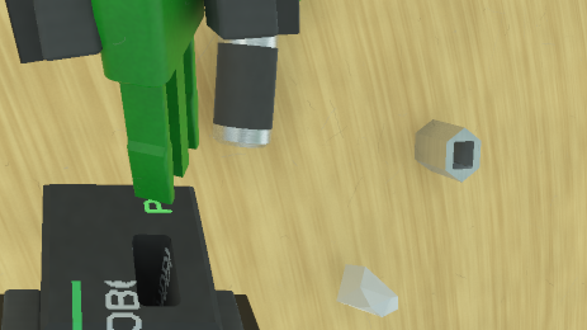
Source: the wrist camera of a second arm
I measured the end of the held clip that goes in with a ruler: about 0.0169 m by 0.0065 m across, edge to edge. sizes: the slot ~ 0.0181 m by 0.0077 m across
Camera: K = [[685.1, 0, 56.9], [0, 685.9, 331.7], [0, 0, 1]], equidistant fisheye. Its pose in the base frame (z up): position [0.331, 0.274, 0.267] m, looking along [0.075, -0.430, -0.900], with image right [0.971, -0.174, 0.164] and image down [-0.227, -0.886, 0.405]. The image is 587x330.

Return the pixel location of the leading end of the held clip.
(168, 168)

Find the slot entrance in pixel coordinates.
(155, 268)

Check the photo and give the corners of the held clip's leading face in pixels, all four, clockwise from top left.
(164, 136), (199, 143), (171, 204), (134, 196)

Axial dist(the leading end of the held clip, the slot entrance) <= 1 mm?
No

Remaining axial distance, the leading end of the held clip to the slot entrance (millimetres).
19 mm

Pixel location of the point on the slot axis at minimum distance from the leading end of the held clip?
(167, 190)

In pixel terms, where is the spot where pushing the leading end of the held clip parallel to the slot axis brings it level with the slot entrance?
(156, 246)

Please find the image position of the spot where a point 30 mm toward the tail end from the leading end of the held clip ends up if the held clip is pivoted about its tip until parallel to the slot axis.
(188, 9)

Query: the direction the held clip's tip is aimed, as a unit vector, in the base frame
[0.12, -0.85, -0.52]

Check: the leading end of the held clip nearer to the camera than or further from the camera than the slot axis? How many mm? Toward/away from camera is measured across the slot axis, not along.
Further, 6 mm

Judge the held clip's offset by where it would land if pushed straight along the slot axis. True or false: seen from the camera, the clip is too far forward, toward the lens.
False

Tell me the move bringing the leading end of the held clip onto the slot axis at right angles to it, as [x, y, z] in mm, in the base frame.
[-2.1, -2.4, 5.0]

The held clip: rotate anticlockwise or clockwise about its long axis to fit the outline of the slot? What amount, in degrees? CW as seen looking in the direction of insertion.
Anticlockwise, 26 degrees

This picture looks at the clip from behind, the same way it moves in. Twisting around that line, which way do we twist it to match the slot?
Counterclockwise.

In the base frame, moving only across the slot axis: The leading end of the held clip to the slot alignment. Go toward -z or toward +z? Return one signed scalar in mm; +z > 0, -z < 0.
5

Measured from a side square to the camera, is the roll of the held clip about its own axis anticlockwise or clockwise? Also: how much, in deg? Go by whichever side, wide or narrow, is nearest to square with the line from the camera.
Clockwise, 22 degrees

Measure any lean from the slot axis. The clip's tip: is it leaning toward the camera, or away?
away

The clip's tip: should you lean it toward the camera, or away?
toward

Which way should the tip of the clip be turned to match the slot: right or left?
Left

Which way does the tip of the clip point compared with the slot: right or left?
Right

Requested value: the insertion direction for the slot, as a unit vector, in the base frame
[-0.08, -0.88, -0.46]
